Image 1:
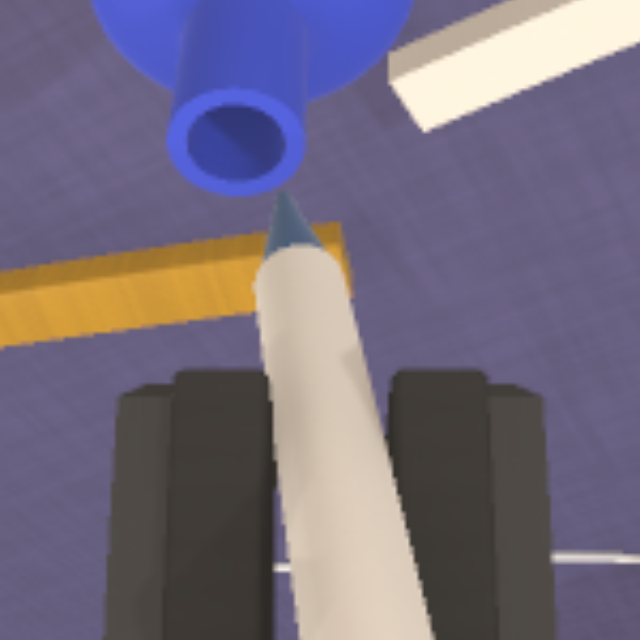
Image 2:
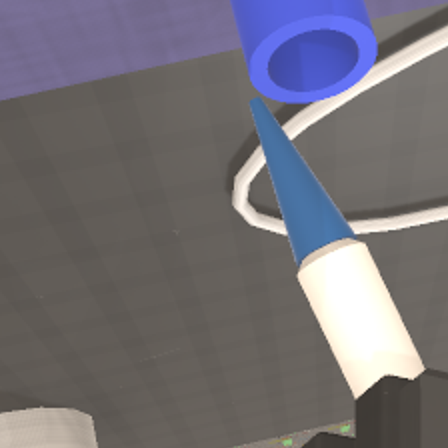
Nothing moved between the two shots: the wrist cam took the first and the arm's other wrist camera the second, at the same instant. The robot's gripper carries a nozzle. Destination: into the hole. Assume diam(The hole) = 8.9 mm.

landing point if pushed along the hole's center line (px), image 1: (283, 184)
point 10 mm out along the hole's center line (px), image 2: (339, 153)
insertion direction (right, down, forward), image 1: [0.00, -0.77, 0.64]

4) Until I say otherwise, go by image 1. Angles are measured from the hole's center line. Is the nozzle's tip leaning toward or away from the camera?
It's leaning away from the camera.

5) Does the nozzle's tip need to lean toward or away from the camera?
It needs to lean toward the camera.
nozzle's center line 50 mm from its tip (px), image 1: (349, 554)

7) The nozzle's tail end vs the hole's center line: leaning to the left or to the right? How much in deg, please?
right, 5°

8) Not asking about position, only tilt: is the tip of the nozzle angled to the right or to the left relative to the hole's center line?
left
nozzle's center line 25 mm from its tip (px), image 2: (368, 338)
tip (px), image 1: (282, 197)

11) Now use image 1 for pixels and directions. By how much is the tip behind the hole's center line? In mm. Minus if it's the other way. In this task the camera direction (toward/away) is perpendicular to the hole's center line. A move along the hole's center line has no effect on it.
4.5

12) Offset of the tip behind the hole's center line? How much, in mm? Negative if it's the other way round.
4.5
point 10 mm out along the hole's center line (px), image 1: (229, 218)
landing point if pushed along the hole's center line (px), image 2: (251, 85)
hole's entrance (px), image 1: (235, 143)
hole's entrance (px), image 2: (313, 62)
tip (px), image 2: (255, 100)
